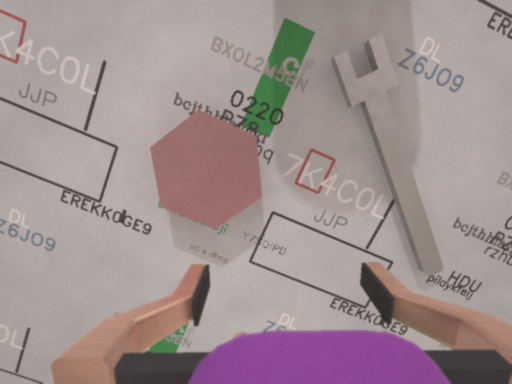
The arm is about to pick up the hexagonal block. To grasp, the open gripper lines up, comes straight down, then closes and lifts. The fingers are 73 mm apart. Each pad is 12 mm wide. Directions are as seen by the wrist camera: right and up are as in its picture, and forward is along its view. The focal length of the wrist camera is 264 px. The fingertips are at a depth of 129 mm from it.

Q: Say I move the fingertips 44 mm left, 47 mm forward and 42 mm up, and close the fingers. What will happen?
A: It's held firmly, and lifts cleanly.

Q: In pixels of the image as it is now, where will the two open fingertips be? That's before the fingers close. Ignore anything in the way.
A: [156, 190] and [265, 188]

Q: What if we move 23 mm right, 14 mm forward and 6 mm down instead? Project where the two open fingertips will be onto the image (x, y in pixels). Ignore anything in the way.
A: [257, 278] and [392, 276]

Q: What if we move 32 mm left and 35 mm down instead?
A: [144, 346] and [294, 345]
